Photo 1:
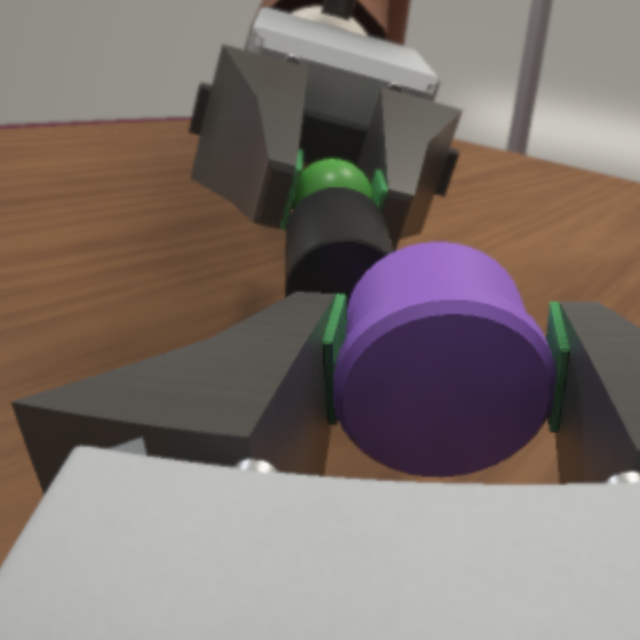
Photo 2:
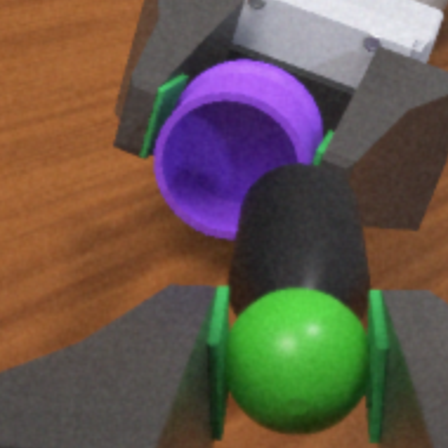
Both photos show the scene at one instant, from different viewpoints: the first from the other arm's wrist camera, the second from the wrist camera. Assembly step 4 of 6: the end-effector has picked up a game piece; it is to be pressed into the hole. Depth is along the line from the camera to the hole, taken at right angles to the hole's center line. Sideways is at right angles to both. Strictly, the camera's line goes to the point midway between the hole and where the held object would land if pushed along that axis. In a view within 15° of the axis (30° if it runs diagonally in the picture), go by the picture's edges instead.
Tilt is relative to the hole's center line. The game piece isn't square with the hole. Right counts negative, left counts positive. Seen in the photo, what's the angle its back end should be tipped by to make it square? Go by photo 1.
-6°
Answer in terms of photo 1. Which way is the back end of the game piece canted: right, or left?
It's canted left.
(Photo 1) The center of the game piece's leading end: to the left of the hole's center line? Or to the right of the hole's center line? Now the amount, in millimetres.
17 mm left
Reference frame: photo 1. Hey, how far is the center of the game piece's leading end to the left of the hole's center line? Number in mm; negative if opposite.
17
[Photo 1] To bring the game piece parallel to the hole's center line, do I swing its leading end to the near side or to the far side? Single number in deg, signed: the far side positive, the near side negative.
0
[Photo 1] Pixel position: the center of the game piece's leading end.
[344, 293]
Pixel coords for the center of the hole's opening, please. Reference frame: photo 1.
[434, 322]
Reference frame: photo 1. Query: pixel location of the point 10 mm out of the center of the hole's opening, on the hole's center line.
[430, 295]
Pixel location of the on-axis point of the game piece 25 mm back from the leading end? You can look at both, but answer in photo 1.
[337, 239]
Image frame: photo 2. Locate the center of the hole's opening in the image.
[229, 167]
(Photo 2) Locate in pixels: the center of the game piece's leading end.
[300, 218]
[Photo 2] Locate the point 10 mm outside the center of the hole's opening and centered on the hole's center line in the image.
[220, 185]
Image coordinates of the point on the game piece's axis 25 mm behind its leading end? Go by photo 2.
[299, 282]
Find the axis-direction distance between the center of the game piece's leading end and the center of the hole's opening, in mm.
12
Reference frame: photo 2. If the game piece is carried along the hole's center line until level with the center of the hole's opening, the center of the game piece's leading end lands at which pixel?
[306, 196]
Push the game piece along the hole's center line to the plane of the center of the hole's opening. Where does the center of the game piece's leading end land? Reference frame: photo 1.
[342, 324]
